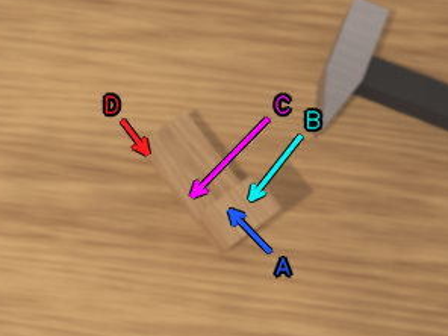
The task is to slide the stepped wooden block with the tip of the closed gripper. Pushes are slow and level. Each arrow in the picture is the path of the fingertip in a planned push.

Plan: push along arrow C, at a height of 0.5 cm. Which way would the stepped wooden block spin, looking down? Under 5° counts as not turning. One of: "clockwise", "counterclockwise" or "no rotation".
counterclockwise
